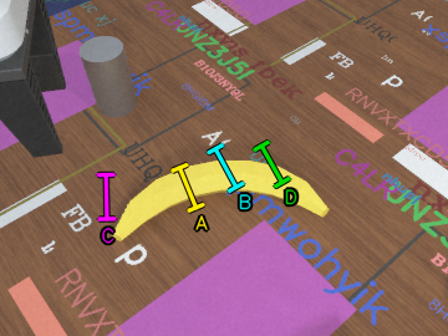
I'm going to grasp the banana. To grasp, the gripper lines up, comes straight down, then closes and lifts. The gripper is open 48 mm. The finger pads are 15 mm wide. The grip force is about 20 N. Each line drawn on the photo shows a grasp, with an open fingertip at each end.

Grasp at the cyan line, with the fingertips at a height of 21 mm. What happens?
It slips out of the fingers as they lift.
